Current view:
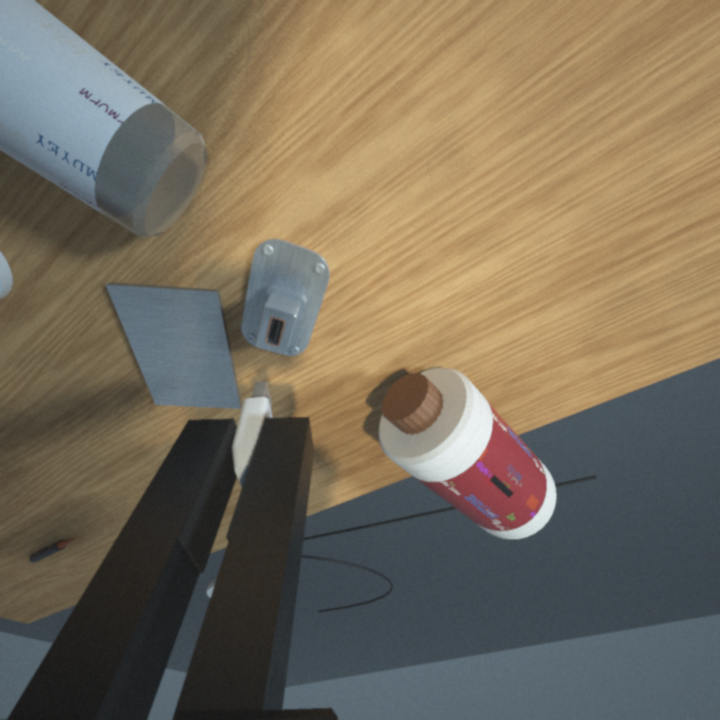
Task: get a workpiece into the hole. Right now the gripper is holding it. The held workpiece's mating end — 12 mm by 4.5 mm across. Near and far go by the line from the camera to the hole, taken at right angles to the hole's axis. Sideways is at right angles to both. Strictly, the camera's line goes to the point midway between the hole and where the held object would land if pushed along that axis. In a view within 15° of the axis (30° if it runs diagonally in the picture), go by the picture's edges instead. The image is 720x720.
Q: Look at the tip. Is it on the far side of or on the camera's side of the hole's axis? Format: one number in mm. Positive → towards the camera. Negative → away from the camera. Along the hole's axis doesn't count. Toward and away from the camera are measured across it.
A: -14.7

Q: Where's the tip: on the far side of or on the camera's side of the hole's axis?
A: Far side

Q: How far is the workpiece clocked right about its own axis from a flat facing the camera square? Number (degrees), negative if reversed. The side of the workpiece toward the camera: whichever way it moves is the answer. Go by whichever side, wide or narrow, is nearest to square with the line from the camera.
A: -18

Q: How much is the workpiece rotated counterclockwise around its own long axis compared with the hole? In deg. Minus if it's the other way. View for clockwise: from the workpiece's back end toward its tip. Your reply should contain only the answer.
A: 21

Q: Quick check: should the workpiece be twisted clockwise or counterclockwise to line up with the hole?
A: clockwise

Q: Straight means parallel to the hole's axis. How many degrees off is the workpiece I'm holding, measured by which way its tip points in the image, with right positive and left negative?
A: -6°

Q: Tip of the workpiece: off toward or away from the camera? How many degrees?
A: Away, 4°

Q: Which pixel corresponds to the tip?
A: (263, 393)

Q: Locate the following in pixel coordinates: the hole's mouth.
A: (275, 332)

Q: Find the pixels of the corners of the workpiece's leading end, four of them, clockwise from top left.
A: (254, 381), (266, 380), (272, 404), (260, 405)

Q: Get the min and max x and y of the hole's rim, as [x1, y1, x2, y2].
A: [266, 317, 283, 345]

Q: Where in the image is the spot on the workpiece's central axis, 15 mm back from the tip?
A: (259, 420)

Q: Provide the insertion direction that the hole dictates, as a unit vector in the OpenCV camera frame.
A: [-0.01, -0.58, 0.81]

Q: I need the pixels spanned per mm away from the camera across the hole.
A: 2.0

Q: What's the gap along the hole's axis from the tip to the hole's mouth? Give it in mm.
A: 21.3 mm

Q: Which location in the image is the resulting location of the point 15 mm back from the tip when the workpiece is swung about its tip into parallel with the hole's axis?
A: (253, 421)

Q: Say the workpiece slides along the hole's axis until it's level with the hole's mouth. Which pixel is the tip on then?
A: (275, 361)

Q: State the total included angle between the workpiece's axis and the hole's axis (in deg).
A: 7

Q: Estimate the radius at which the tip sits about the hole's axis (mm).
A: 15.3
